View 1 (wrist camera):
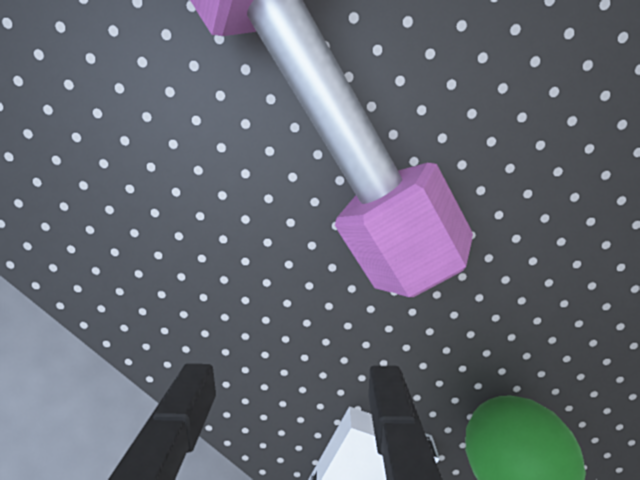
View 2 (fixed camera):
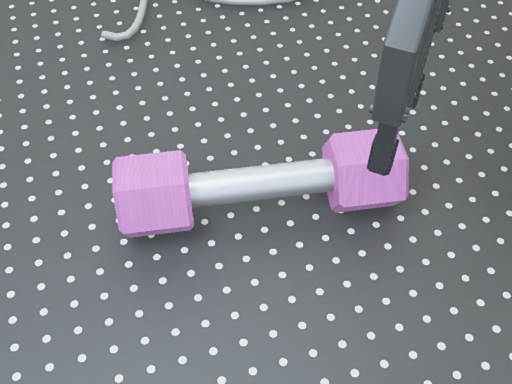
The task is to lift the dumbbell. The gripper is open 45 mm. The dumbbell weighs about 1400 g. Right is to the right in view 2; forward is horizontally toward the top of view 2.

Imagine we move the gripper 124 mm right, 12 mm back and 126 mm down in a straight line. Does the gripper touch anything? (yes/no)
yes
